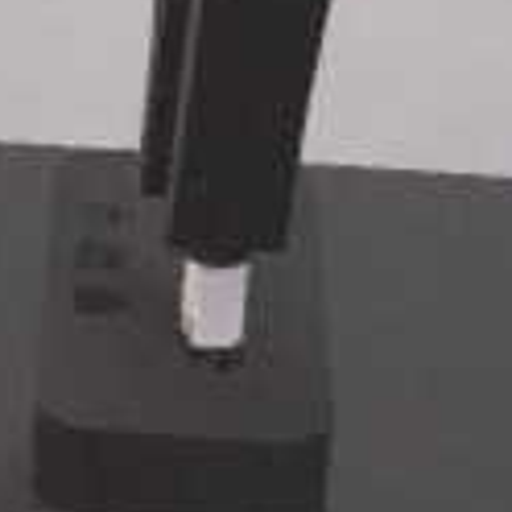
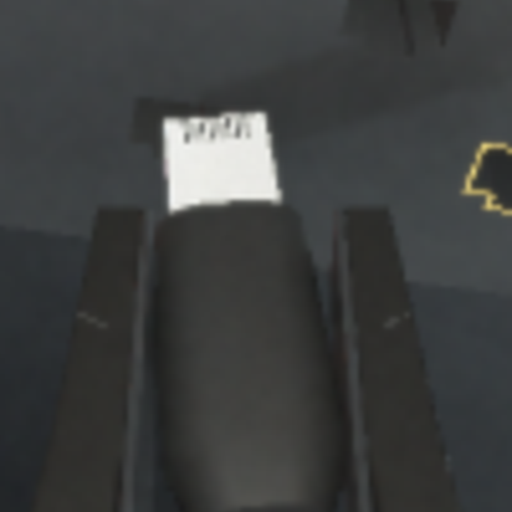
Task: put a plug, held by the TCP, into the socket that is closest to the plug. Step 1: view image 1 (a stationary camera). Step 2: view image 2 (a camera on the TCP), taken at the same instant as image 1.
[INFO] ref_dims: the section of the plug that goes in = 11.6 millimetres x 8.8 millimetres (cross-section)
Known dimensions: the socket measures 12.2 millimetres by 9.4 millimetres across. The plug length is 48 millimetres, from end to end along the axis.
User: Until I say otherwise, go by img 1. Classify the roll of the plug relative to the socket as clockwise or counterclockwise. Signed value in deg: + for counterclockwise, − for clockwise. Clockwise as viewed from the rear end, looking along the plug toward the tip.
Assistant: 11
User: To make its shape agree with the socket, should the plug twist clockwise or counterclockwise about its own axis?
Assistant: Clockwise
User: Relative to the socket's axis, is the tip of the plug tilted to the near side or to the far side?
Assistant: Near side
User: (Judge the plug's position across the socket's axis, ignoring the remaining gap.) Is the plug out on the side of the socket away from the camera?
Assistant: Yes
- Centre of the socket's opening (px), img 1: (210, 356)
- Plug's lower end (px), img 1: (206, 337)
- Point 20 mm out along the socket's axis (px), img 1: (220, 249)
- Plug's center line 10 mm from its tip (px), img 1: (211, 282)
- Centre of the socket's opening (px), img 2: (183, 126)
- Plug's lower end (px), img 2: (214, 136)
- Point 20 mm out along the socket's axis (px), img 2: (178, 259)
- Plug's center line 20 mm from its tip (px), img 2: (232, 273)
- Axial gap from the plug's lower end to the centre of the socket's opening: 1.9 mm
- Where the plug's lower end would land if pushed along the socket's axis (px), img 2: (214, 125)
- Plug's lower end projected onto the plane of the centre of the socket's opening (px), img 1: (205, 347)
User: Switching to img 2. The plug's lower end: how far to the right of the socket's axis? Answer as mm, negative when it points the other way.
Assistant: 3.7
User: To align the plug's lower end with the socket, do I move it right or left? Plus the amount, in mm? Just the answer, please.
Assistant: 3.7 mm left
